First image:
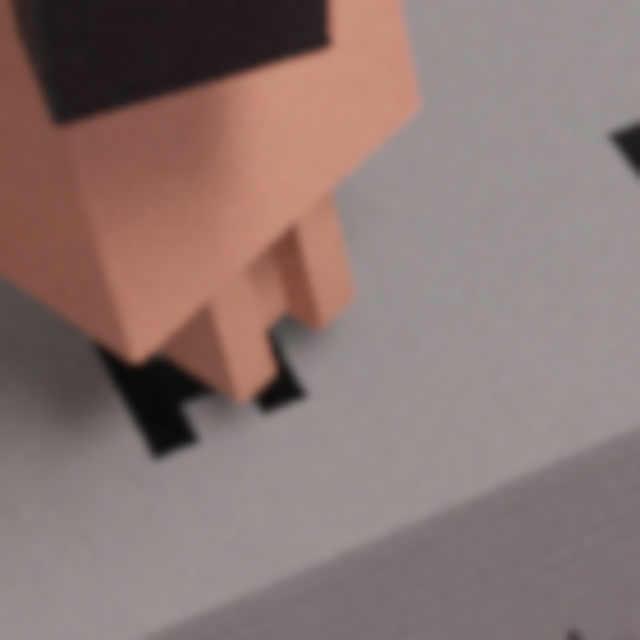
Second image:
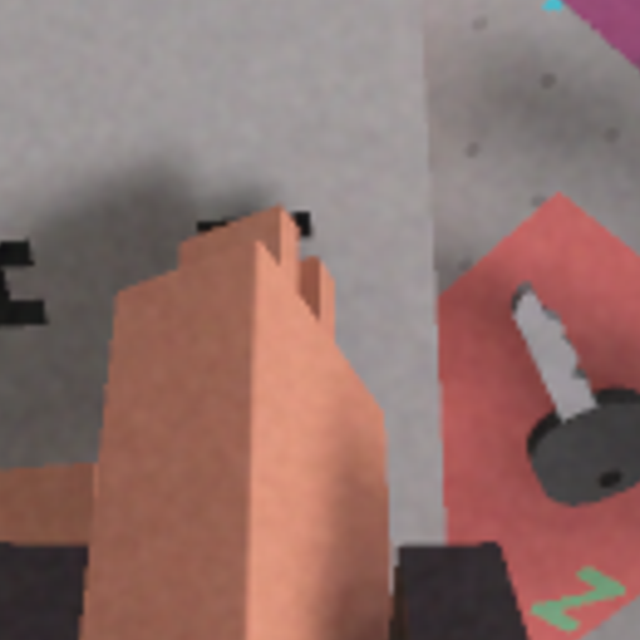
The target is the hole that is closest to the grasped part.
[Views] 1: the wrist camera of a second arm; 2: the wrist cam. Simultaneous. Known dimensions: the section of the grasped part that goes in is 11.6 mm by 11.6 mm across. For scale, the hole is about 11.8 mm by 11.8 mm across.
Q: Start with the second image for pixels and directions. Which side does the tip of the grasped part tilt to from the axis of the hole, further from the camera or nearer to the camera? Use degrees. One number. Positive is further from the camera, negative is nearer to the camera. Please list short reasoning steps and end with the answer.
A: If it were straight, the grasped part would be seen about 39° from end-on
It's seen about 43° from end-on
Its rear end leans 43 - 39 = 4° further from the camera, so its tip points nearer to the camera
=> -4
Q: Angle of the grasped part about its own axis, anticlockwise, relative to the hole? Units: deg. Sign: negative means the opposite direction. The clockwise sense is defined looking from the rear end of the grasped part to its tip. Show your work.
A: Across its tip, its midline runs from [210, 275] to [305, 240]
Matched to the hole, that would run from [204, 261] to [311, 254]
So it's rolled about 22° anticlockwise
=> 22
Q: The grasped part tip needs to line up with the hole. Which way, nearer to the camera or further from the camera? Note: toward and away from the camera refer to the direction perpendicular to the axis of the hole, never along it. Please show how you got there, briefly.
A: The second image: tip at [257, 258], hole at [259, 260]
The first image: tip at [240, 316], hole at [198, 369]
Let g be the gap along the axis, d the offset away from the second image's camera, and s the offset to the right in the second image
s ≈ -0.1 mm
In the second image it looks -0.3 mm out along the axis: 0.63 g + 0.77 d = -0.3
In the first image it looks 3.5 mm across the axis (right is positive): -0.98 d + 0.21 s = 3.5
Solving: g = 3.9 mm, d = -3.6 mm
=> further
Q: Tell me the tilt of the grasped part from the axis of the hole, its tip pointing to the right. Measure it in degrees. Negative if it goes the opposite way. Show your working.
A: Tip at [257, 258]
30 mm back along its center line: [252, 487]
If it were straight, that would be at [269, 470]
The difference has a component of 18.5 px to the left
At about 11.21 px/mm, that's 18.5 / 11.21 = 1.7 mm
Its rear end leans asin(1.7 / 30) = 3° that way, so its tip points to the right
=> 3
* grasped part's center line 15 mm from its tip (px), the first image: [198, 169]
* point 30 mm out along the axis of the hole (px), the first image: [147, 73]
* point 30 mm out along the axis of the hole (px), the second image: [270, 466]
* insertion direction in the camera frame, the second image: [-0.03, -0.58, 0.82]
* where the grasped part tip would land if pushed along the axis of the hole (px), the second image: [256, 234]
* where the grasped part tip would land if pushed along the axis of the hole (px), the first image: [245, 351]
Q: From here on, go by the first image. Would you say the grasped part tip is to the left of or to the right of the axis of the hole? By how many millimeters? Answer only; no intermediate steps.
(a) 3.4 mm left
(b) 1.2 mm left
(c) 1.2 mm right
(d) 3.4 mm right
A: d
